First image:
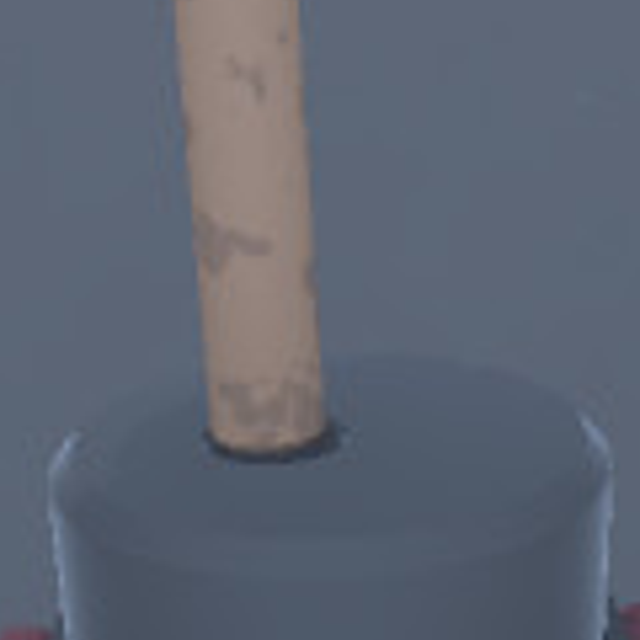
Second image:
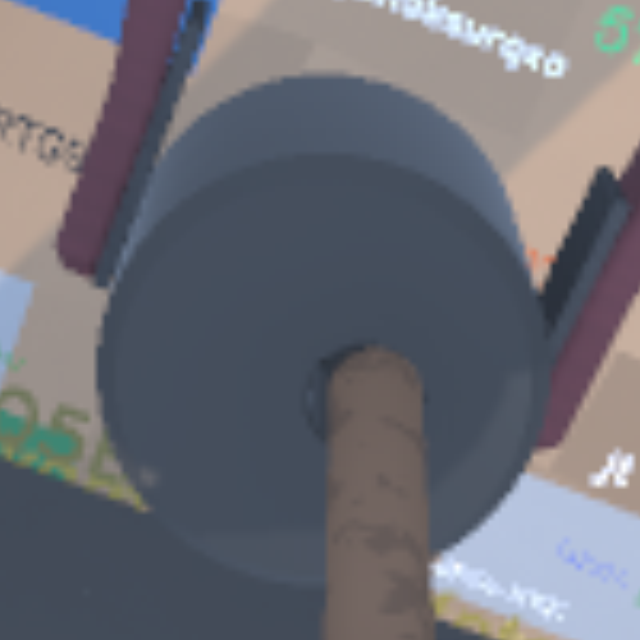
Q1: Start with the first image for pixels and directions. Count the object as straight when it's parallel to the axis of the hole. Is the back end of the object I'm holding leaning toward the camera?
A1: No.
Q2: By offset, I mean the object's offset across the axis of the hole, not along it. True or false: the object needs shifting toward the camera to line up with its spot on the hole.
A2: False
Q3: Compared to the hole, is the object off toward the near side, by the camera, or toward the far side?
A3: Toward the near side, 1.7 mm.
